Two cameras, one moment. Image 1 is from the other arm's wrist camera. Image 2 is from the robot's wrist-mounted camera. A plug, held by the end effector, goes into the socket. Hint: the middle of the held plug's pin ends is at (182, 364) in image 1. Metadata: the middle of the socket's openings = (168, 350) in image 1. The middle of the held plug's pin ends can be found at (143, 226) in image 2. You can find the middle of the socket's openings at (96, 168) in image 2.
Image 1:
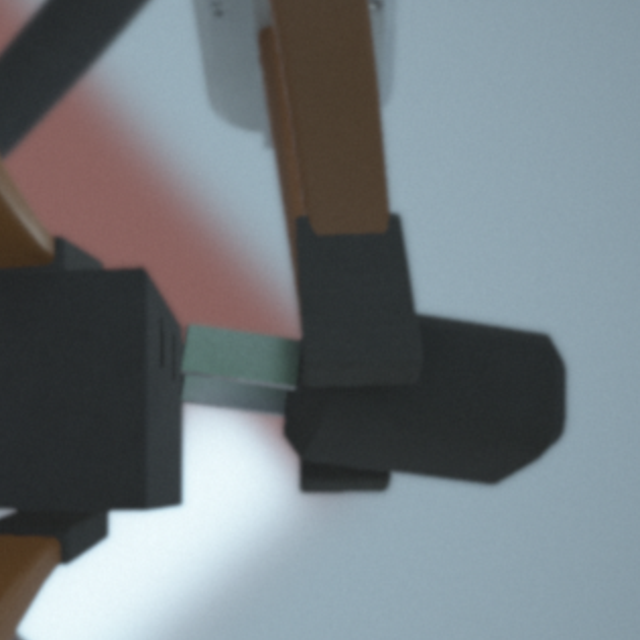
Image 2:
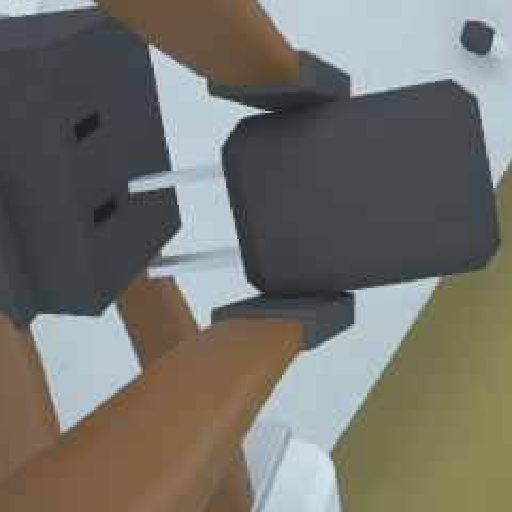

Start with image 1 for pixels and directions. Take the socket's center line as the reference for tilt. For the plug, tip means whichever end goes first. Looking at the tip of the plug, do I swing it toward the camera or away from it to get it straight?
Away

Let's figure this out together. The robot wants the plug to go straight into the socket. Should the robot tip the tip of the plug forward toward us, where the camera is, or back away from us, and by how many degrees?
Back away from us, 4 degrees.

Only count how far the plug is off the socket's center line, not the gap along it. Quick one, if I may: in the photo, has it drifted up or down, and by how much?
Down, 2.1 mm

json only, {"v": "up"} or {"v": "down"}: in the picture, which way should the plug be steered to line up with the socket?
{"v": "up"}

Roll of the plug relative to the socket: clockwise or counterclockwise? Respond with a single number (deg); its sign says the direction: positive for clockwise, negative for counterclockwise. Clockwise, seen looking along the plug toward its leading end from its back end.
11

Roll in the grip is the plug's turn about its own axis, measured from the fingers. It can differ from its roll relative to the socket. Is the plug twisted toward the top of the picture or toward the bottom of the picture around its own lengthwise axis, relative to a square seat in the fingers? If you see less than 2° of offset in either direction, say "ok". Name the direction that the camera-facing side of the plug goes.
down

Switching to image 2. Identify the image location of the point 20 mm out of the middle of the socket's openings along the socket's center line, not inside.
(227, 165)

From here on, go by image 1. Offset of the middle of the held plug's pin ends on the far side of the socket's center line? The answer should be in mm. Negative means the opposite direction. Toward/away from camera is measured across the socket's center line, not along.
-11.2

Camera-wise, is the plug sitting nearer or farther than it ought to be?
nearer

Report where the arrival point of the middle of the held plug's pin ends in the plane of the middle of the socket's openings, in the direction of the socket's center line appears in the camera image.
(157, 365)

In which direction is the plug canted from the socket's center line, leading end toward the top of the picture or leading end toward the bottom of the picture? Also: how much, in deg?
10° up

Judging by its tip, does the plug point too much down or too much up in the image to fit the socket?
up

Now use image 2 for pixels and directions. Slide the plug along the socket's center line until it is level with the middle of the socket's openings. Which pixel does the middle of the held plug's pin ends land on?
(123, 226)

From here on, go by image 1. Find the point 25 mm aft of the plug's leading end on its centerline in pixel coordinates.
(365, 391)

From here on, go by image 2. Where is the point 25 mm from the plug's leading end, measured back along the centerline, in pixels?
(308, 199)

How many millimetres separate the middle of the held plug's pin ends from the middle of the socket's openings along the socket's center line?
3.4 mm

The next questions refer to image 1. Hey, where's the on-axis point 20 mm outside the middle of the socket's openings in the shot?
(303, 345)

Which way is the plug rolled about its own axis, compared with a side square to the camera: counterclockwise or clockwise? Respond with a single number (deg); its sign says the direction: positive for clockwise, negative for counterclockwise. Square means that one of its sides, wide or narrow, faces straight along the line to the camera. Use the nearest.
19

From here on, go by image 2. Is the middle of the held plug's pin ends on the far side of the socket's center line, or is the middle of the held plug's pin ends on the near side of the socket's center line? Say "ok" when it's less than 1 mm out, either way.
far side

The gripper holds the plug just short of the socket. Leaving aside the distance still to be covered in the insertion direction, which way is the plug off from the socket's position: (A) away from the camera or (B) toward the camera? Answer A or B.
A
